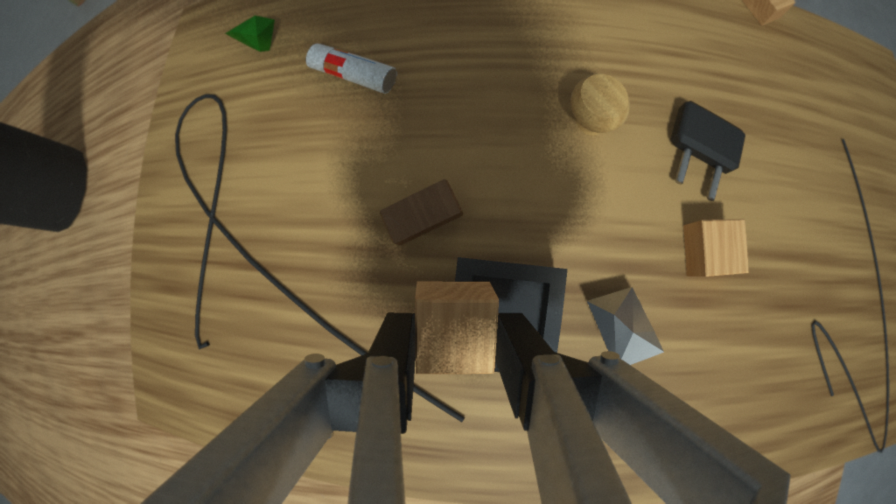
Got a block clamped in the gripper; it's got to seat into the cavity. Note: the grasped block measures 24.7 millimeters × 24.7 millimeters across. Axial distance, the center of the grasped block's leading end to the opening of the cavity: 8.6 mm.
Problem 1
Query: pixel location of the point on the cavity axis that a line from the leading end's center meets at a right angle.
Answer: (506, 321)
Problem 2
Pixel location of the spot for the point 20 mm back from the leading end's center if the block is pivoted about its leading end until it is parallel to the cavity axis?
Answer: (444, 321)
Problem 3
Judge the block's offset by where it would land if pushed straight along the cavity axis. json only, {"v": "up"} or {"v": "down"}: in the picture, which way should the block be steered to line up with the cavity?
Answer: {"v": "down"}
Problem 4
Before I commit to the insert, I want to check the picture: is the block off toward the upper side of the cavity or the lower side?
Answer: It's off toward the upper side in the picture.
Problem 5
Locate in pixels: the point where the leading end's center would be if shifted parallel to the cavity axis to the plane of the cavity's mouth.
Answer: (455, 312)
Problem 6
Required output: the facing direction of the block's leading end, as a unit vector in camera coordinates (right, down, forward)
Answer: [-0.04, -0.20, 0.98]
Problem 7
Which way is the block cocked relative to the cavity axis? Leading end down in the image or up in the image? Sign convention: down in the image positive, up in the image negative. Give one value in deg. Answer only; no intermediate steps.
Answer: -15
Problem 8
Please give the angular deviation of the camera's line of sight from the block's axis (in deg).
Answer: 21°
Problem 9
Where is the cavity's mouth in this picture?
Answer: (506, 318)
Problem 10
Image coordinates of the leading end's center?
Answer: (452, 315)
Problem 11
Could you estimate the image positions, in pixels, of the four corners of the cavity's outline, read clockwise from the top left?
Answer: (471, 274), (550, 283), (540, 361), (462, 352)
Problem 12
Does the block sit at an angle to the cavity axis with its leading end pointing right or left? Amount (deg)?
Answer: left, 10°
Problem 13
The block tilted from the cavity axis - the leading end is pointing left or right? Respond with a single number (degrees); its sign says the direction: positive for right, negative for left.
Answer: -10
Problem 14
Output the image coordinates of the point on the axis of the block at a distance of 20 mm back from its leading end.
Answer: (456, 337)
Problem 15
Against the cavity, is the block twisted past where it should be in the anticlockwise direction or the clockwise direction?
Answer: anticlockwise
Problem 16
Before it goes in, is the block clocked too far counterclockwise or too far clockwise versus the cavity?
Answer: counterclockwise
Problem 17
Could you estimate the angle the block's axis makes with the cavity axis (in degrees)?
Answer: 18°
